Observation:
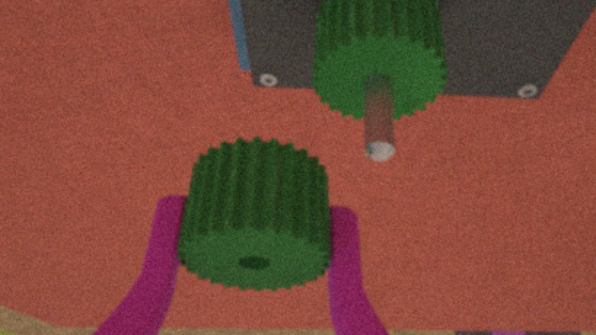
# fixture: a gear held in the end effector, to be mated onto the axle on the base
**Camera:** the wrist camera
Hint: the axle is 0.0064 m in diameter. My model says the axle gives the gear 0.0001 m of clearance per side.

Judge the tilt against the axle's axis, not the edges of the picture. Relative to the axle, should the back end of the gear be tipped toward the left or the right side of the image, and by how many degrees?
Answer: Toward the left side, 4 degrees

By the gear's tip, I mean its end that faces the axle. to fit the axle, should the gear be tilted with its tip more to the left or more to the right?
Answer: right

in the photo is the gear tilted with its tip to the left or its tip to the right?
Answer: left

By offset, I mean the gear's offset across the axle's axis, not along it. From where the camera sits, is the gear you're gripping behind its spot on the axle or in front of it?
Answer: Behind

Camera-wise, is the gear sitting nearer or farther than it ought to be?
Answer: farther

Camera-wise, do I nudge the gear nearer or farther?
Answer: nearer

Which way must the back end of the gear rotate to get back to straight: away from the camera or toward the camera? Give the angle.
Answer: Away from the camera, 4°

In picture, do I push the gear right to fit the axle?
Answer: Yes

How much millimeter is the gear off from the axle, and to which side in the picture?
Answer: 25 mm to the left

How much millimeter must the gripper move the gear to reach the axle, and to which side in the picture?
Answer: 25 mm to the right
